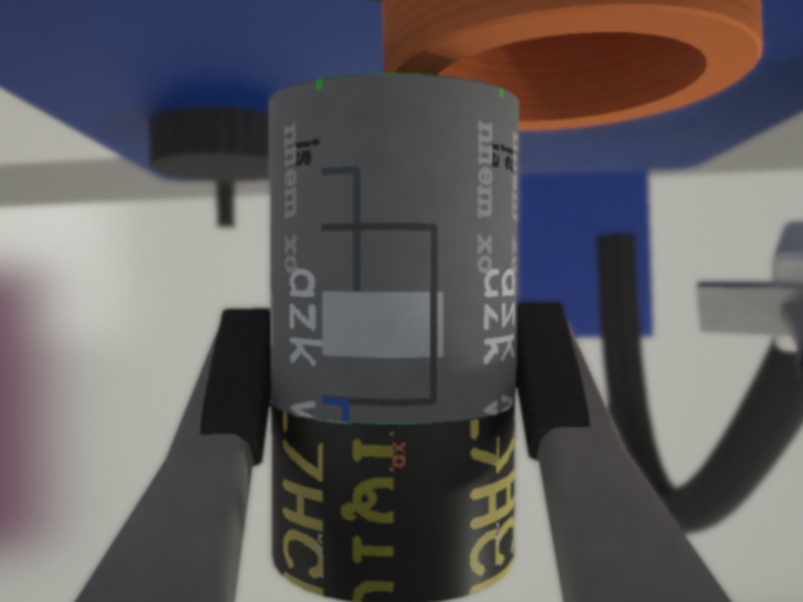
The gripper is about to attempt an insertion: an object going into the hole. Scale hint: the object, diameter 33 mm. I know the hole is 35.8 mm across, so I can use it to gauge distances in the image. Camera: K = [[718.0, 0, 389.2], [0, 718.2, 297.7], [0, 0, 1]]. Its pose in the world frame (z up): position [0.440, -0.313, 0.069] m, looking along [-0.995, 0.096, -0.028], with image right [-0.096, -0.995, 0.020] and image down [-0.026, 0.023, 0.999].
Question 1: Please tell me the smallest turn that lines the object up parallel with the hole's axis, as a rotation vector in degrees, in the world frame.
[2, 4, 0]
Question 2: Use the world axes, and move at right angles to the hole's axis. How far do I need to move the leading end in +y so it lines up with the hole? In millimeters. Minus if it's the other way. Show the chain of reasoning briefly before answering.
Move right ≈ 22.5 mm, along [0.03, -1.00, 0.00]
Move away from the camera ≈ 3.5 mm, along [-1.00, -0.03, 0.00]
y: 22.5 × -1.0 + 3.5 × -0.03 = -22.6 mm
Final answer: -22.6
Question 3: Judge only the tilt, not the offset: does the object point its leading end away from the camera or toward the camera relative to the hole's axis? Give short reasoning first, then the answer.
If it were straight, the object would be seen about 73° from end-on
It's seen about 77° from end-on
Its rear end leans 77 - 73 = 4° away from the camera, so its leading end points toward the camera
Final answer: toward
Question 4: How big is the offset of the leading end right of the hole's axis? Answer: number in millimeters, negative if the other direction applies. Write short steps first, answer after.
Leading end at [393, 104], hole at [562, 84]
Gap along the axis ≈ 2.3 mm
Pushed straight in, it lands at [393, 86]
Its miss has a component of 168.9 px left
Scale that way ≈ 7.5 px/mm
Offset = 168.9 / 7.5 = 22.5 mm
Final answer: -22.5
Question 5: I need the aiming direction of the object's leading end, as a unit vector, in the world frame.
[0.07, -0.03, -1.00]
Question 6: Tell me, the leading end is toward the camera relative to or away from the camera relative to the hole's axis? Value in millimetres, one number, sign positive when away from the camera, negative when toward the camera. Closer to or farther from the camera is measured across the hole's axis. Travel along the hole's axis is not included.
-3.5
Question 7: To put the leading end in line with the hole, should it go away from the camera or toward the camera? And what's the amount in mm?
away, 3.5 mm
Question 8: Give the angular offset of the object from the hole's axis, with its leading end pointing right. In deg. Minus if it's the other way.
2
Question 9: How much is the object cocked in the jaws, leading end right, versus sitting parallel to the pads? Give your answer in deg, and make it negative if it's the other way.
1
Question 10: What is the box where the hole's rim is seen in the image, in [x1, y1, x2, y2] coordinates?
[430, 31, 706, 121]
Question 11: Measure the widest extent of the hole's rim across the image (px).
278 px
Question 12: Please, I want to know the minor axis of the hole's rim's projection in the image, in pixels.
85 px
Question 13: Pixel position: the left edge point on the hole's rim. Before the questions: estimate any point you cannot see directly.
[429, 92]
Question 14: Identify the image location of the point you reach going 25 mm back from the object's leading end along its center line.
[393, 290]
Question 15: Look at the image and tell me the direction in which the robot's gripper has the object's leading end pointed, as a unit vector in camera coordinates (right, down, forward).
[0.00, -1.00, -0.04]
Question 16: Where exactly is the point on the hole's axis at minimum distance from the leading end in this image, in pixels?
[562, 101]
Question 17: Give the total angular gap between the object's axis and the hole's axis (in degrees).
4°
